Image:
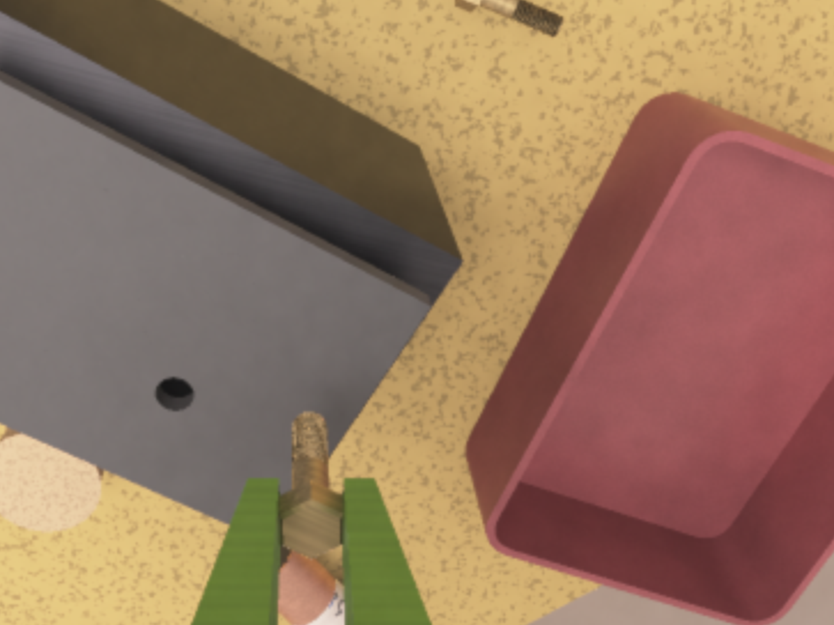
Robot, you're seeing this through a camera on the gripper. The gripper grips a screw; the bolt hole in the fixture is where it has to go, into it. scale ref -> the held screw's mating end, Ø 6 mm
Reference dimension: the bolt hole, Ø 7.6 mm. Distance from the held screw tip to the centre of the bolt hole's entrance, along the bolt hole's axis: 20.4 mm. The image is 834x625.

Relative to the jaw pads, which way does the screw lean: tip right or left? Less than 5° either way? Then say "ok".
ok

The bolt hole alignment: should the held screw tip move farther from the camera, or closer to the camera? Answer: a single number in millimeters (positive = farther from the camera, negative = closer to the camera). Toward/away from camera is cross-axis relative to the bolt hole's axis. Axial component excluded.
9.8

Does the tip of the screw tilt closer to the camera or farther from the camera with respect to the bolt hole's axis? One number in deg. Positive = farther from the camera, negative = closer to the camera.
0
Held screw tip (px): (309, 425)
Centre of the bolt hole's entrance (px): (174, 394)
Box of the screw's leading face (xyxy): [292, 411, 326, 440]
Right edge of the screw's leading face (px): (326, 427)
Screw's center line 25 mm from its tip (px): (311, 519)
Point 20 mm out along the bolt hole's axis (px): (159, 454)
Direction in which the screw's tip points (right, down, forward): [-0.01, -0.41, 0.91]
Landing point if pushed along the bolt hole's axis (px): (309, 366)
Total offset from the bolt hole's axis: 26.8 mm
